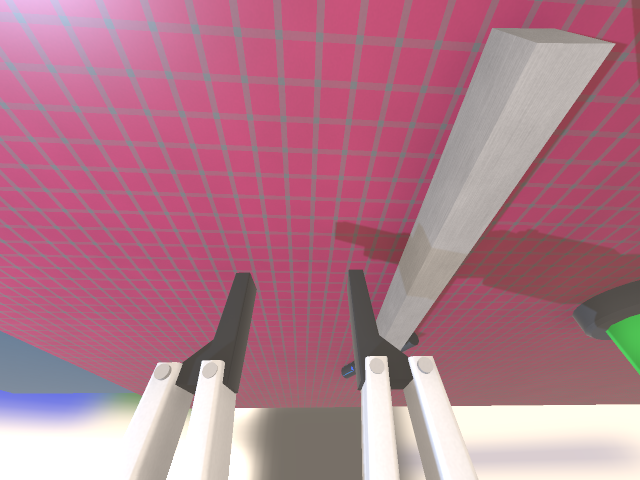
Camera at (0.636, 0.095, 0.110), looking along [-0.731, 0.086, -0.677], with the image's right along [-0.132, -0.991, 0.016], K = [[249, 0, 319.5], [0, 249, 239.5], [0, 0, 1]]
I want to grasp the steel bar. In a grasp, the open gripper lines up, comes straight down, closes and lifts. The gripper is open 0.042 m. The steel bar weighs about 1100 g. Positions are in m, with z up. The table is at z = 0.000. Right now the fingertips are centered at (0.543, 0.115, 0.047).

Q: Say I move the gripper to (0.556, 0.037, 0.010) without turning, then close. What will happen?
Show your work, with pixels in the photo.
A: Open fingertips: (413, 187) and (500, 184)
Their height above the table: 0.010 m
Way in: clear.
The fingers overlap it by 0.016 m from their tips.
Width at the pads: 0.021 m
Once gripped, the pads press on it head-on.
Weight: about 1100 g
Center of mass: (421, 271), 0.067 m horizontally from the middle of where it's gripped
That's more twist than the pads can resist.
Answer: It swings in the fingers, since they grip too far from its center of mass.
